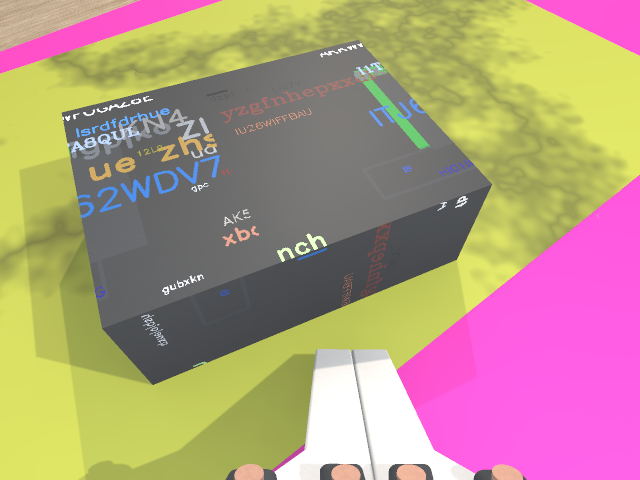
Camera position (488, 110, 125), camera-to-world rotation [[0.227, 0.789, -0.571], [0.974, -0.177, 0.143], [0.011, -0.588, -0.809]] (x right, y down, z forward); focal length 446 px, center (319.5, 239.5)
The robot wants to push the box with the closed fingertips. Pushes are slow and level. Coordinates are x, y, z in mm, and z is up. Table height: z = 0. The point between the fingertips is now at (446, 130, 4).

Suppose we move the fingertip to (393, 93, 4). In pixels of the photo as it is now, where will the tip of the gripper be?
(200, 237)

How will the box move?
It slides, and turns clockwise by about 40° (seen from above).
